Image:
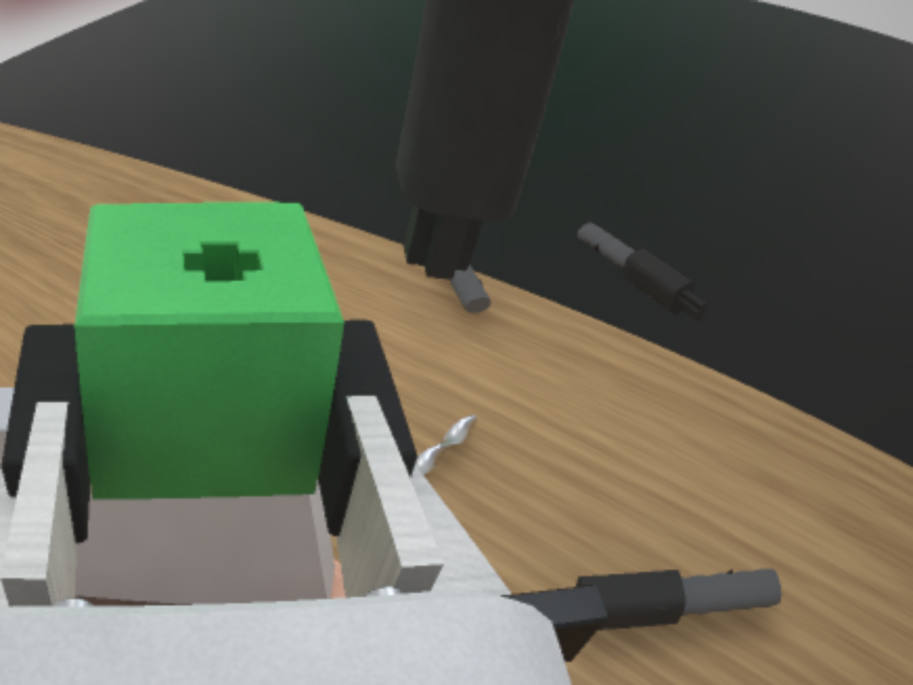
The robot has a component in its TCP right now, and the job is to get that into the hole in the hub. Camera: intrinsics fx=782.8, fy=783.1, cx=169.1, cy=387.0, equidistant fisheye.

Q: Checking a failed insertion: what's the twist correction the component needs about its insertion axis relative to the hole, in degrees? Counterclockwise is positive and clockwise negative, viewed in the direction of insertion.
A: 8°

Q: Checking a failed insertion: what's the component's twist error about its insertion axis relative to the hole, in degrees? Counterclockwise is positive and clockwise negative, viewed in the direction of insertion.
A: -8°

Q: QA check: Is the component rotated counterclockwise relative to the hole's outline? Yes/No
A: No

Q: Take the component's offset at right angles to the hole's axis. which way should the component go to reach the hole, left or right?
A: left

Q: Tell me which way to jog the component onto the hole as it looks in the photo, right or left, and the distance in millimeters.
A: Left, 33 millimeters

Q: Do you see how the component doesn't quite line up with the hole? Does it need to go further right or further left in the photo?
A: It needs to go further left.

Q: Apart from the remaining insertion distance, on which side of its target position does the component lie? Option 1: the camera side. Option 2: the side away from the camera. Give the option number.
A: 2

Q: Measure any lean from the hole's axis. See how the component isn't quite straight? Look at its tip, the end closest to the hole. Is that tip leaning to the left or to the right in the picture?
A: Left

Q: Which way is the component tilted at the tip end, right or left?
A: Left

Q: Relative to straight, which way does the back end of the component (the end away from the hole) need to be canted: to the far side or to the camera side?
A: Far side

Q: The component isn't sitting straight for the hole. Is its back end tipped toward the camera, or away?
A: Toward

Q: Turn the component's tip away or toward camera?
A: toward
